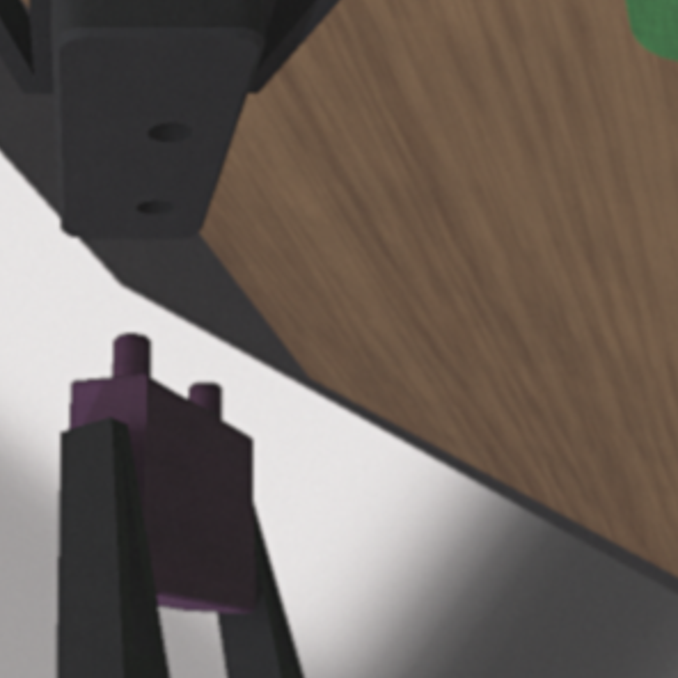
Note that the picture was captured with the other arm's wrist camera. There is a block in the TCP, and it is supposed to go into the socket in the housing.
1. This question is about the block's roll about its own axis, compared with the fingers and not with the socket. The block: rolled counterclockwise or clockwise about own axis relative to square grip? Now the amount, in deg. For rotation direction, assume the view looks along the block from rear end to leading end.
0 deg
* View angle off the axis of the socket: 68 deg
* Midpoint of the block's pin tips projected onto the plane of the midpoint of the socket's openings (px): [168, 210]
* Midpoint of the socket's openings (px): [162, 173]
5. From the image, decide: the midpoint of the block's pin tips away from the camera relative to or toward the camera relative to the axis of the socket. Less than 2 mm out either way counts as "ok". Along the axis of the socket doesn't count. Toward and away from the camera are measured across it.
Away
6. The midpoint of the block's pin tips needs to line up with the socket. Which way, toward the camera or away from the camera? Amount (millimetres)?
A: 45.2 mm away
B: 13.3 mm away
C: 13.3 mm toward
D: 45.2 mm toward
C
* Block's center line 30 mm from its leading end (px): [167, 595]
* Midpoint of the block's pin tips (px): [171, 362]
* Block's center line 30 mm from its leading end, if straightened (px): [176, 595]
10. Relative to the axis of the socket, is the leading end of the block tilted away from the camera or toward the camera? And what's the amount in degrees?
Away, 3 deg
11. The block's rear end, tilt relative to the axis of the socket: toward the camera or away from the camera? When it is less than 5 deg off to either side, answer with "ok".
ok
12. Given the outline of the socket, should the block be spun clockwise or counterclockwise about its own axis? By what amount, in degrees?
Clockwise, 28 deg
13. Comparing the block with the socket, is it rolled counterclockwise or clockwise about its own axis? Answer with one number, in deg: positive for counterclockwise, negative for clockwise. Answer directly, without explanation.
28
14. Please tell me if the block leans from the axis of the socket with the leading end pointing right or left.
Right
